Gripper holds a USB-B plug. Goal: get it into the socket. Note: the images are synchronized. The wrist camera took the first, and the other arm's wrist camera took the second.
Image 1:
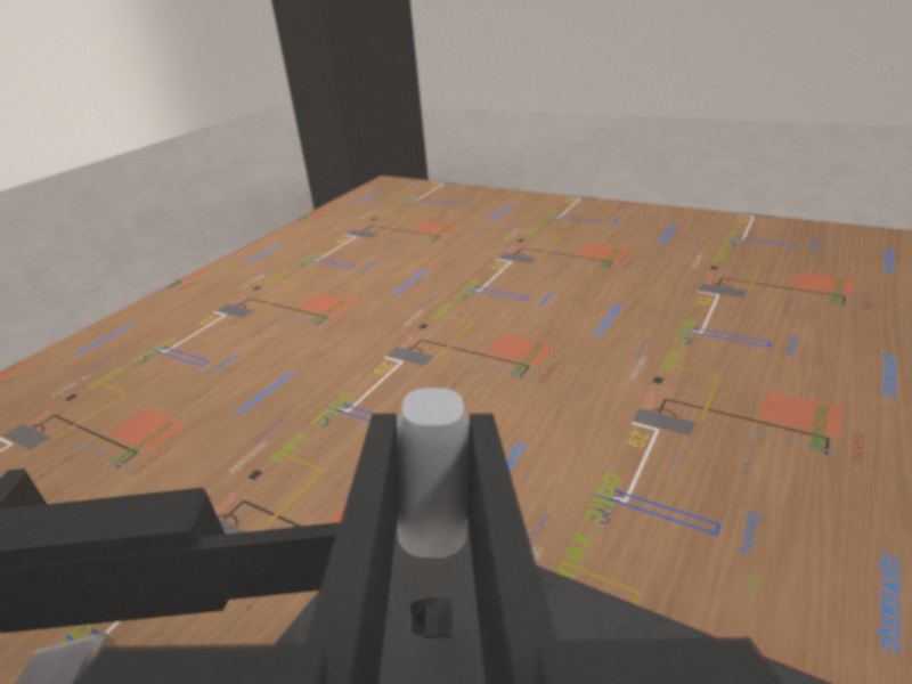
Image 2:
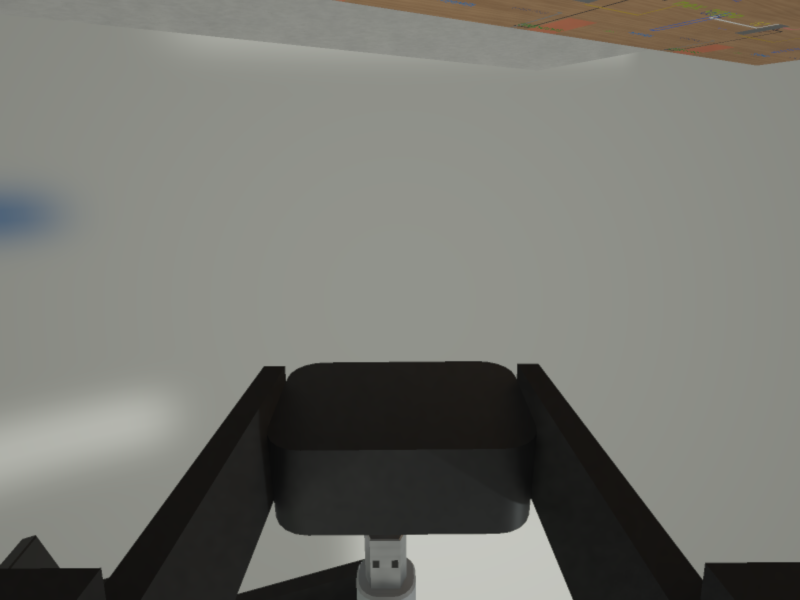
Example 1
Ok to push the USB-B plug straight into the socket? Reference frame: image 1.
Yes. It's lined up and straight, so push it straight in.
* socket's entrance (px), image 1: (431, 617)
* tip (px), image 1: (432, 578)
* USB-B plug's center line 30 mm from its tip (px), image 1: (432, 451)
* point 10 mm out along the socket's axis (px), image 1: (431, 582)
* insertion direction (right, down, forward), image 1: [-0.02, 0.85, 0.52]
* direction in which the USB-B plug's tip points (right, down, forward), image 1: [-0.02, 0.85, 0.52]
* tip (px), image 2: (385, 525)
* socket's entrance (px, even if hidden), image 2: (385, 475)
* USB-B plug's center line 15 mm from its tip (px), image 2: (386, 585)
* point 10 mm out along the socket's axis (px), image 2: (386, 519)
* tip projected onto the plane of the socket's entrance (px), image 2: (384, 474)
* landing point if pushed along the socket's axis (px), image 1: (431, 618)
